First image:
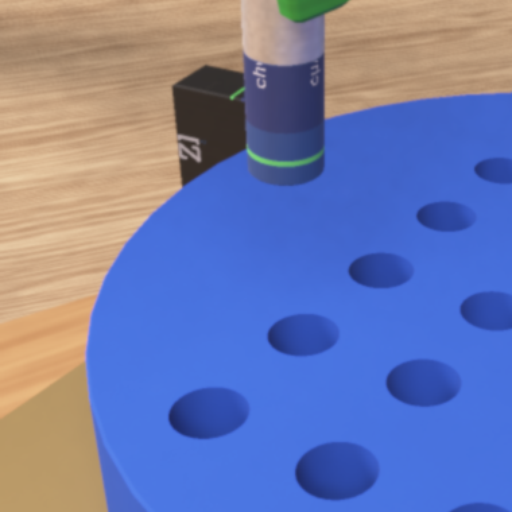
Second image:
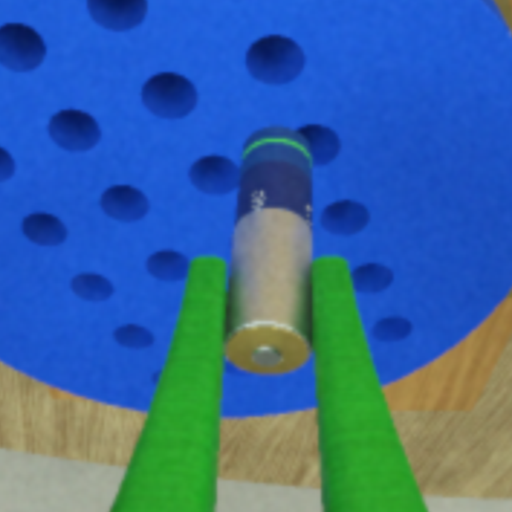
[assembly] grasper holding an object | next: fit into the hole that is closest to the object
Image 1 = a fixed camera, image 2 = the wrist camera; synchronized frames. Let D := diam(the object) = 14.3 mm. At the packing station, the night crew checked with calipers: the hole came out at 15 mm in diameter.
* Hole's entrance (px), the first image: x=303, y=334
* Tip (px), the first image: x=286, y=168
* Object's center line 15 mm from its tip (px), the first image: x=285, y=96
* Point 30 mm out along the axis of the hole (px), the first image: x=298, y=209
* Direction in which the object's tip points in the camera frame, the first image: [-0.08, 0.84, 0.53]
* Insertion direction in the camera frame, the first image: [-0.05, 0.86, 0.51]
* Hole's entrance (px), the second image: x=275, y=60
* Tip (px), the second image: x=277, y=152
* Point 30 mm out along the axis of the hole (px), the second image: x=276, y=132
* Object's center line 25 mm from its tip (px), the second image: x=272, y=239
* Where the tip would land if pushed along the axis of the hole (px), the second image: x=275, y=52
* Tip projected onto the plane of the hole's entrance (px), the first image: x=293, y=338

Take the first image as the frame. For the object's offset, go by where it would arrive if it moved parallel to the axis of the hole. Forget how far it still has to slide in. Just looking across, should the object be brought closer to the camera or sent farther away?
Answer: farther away

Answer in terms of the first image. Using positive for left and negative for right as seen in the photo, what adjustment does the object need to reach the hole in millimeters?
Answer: -2.0 mm

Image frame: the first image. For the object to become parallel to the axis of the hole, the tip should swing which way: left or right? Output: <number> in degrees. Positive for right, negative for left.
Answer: 1.3

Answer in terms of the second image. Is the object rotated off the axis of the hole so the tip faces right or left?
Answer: Right

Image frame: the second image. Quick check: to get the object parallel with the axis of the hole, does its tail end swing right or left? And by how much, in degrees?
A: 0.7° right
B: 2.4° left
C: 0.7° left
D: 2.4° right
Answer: D
